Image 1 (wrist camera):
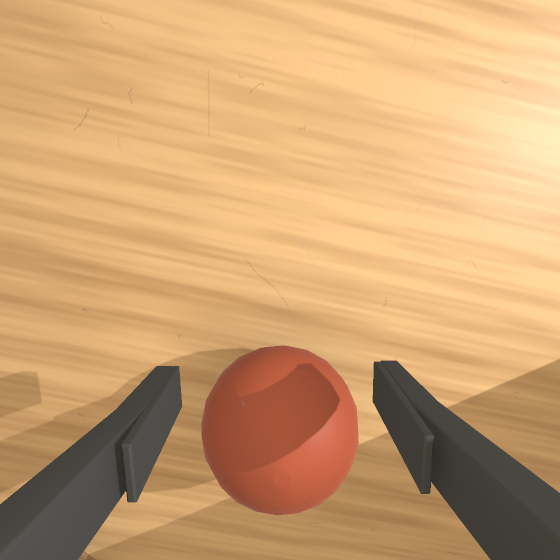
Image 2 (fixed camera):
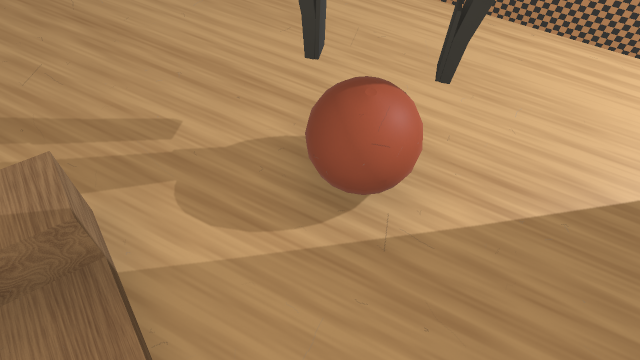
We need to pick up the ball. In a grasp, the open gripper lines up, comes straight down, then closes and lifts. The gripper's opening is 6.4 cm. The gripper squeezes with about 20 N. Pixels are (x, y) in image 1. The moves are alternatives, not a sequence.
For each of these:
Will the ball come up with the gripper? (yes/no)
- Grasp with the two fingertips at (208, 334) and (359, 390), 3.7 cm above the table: no
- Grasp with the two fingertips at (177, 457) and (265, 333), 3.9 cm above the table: no
